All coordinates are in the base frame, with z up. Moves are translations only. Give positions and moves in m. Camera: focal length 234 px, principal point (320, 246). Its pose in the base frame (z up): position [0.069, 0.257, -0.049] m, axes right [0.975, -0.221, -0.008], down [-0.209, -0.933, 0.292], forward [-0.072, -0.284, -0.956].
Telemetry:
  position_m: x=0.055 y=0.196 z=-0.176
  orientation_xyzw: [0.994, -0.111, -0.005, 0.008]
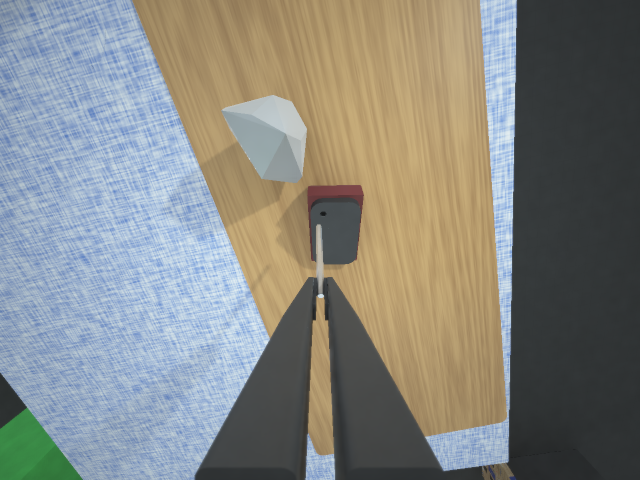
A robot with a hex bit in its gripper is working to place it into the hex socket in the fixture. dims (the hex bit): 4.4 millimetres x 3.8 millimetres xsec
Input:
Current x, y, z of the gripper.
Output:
x=0.055 y=0.196 z=-0.176
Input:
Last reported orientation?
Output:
[0.994, -0.111, -0.005, 0.008]
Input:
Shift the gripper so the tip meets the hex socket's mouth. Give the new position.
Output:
x=0.060 y=0.202 z=-0.190
